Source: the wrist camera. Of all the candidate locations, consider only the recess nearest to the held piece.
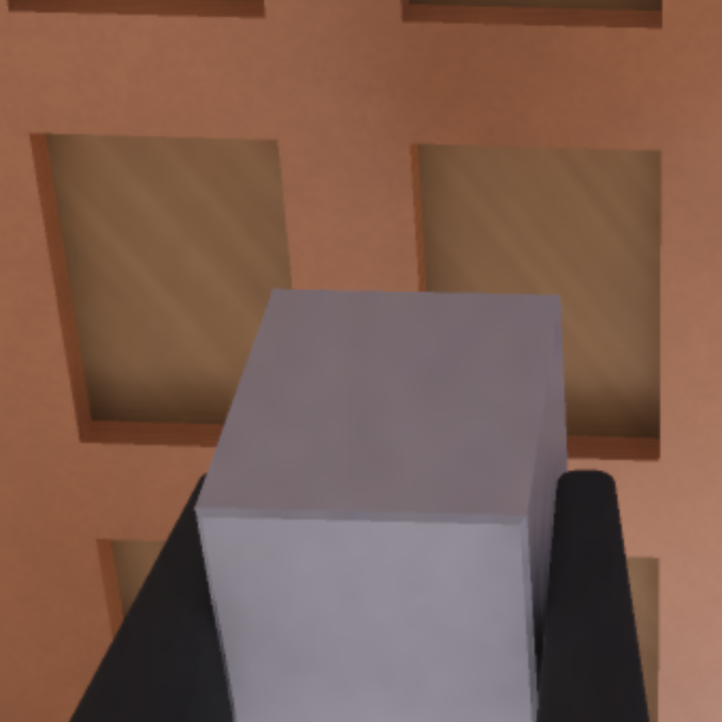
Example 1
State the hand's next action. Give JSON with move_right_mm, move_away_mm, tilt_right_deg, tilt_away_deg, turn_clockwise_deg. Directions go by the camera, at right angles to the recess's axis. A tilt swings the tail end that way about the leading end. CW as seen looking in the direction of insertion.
{"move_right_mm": 5.9, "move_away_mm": 2.4, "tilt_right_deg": -1, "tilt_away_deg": -4, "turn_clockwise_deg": 0}
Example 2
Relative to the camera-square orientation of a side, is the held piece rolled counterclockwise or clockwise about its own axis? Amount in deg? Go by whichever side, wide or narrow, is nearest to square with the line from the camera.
Counterclockwise, 13 degrees
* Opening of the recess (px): [539, 309]
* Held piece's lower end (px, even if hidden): [432, 457]
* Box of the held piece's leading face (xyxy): [280, 290, 569, 607]
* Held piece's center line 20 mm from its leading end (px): [390, 653]
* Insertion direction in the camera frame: [0.04, -0.48, 0.88]
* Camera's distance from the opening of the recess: 17.7 cm
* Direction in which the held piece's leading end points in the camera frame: [0.03, -0.55, 0.84]
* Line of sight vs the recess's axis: 33 degrees
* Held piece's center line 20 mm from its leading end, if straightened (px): [387, 636]
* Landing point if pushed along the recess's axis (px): [479, 272]
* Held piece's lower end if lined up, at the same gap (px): [503, 497]
